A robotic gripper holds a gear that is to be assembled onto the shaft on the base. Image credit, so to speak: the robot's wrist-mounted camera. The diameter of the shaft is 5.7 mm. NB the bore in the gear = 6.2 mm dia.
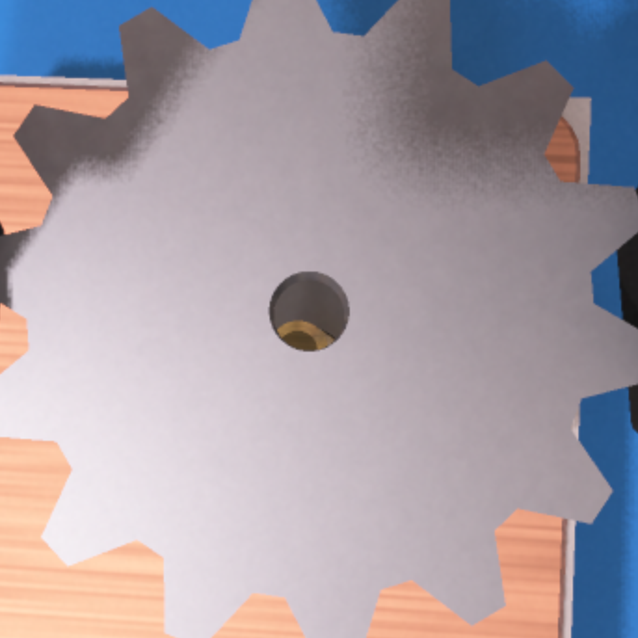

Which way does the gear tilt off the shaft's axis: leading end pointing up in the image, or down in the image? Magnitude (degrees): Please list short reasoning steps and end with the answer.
Leading end at [309, 315]
10 mm back along its center line: [309, 312]
If it were straight, that would be at [302, 310]
The difference has a component of 2.3 px down in the image
At about 12.53 px/mm, that's 2.3 / 12.53 = 0.2 mm
Its rear end leans asin(0.2 / 10) = 1° that way, so its leading end points up in the image
Answer: up, 1°
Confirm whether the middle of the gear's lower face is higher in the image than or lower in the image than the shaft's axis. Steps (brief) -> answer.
Leading end at [309, 315], shaft at [297, 351]
Gap along the axis ≈ 9.7 mm
Pushed straight on, it lands at [314, 319]
Its miss has a component of 31.2 px up in the image
Scale that way ≈ 10.72 px/mm
Offset = 31.2 / 10.72 = 2.9 mm
Answer: higher
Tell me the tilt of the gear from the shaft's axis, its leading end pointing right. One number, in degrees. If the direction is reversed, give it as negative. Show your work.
Leading end at [309, 315]
10 mm back along its center line: [309, 312]
If it were straight, that would be at [302, 310]
The difference has a component of 6.6 px right
At about 12.51 px/mm, that's 6.6 / 12.51 = 0.5 mm
Its rear end leans asin(0.5 / 10) = 3° that way, so its leading end points left
Answer: -3
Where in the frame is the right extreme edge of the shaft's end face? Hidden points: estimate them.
[317, 350]
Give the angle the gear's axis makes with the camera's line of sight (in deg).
1°
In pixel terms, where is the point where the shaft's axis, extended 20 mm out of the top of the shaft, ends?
[282, 347]
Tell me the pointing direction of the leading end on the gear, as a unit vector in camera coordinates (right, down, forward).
[0.02, 0.07, 1.00]
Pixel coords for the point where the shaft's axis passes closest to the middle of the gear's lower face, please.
[290, 349]
